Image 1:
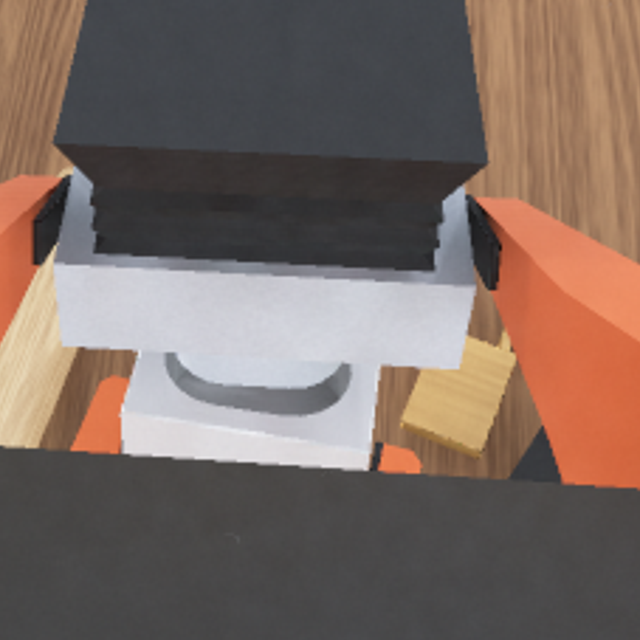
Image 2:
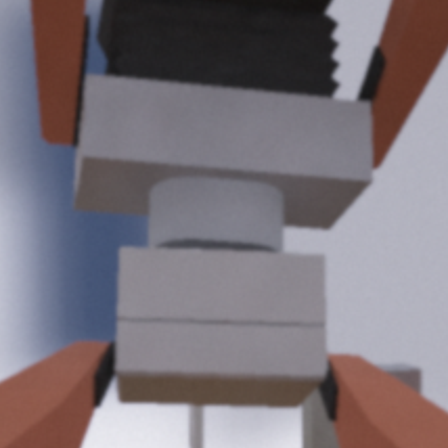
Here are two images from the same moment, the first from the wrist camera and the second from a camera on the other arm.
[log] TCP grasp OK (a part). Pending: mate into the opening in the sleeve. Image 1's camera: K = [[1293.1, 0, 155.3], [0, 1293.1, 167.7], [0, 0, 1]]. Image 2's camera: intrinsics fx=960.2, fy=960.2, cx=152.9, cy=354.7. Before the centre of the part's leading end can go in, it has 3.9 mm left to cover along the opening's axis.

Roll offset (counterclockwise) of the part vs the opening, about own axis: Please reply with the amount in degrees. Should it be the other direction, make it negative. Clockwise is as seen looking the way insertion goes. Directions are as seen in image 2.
7
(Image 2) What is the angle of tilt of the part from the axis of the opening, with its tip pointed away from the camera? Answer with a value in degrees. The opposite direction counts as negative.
0
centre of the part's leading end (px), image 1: (258, 345)
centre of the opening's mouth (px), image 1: (257, 361)
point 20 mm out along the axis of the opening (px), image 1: (261, 273)
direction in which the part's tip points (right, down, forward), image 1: [0.02, 0.75, 0.66]
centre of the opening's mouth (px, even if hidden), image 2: (215, 273)
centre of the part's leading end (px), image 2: (216, 255)
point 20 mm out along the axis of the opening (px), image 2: (216, 179)
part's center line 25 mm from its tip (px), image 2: (217, 139)
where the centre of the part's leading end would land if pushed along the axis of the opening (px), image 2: (215, 273)
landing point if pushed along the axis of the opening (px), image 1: (257, 361)
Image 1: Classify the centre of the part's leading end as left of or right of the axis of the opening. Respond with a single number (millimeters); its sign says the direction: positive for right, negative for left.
0.0
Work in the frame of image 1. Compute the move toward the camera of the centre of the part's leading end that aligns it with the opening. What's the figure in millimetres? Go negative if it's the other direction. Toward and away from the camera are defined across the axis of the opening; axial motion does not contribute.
0.0
